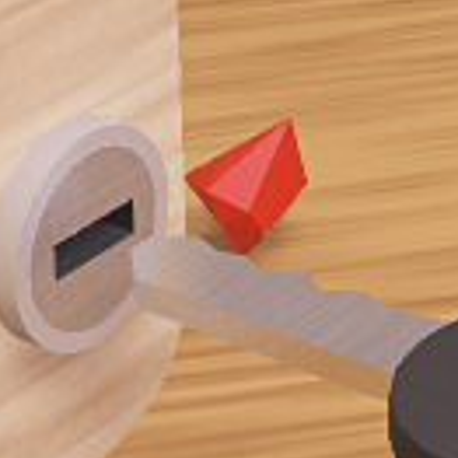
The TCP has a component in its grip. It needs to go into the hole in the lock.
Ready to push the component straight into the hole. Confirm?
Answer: Yes. It's lined up and straight, so push it straight in.
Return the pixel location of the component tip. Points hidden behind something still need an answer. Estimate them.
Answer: (142, 256)
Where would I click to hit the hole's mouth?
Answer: (94, 239)
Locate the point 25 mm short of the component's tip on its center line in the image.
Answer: (420, 358)
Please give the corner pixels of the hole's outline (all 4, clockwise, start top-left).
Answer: (52, 246), (132, 197), (134, 232), (54, 282)
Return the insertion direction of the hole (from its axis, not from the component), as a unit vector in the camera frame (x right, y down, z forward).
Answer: [-0.78, -0.22, 0.58]
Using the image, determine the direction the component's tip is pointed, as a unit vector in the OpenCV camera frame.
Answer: [-0.78, -0.22, 0.58]
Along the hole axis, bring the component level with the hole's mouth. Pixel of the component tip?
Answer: (94, 239)
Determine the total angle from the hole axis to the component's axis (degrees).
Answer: 0 degrees
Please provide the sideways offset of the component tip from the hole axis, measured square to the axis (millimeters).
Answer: 0.0 mm
